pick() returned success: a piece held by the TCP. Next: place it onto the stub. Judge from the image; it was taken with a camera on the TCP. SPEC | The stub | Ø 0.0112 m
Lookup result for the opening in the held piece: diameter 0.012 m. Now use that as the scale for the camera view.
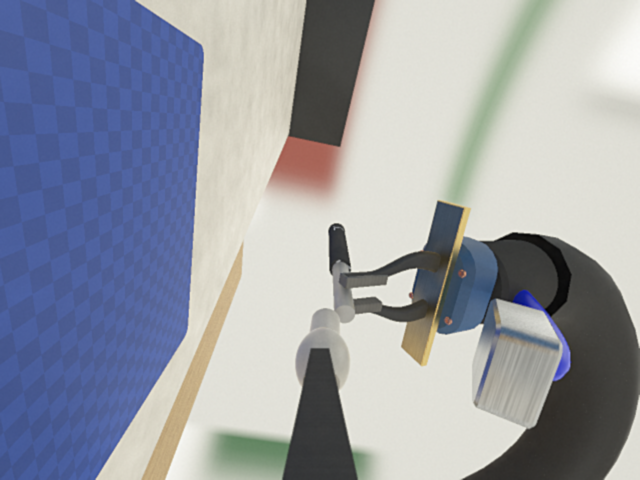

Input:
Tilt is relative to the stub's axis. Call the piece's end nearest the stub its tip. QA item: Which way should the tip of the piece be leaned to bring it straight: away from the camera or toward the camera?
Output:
The tip should be leaned 5.9° toward the camera.
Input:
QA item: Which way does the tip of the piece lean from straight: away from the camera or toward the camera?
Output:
The tip leans 5.9° away from the camera.
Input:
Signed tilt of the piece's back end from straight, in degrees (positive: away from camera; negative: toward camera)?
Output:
-5.9°
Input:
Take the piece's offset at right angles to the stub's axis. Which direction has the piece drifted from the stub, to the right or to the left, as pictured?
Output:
It has drifted to the left.
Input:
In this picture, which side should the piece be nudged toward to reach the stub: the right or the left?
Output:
It should be nudged toward the right.
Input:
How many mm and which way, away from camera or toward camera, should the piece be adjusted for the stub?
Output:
3.0 mm toward the camera.
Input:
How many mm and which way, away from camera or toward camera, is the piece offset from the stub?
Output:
3.0 mm away from the camera.
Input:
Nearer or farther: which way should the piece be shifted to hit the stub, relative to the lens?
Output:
Nearer
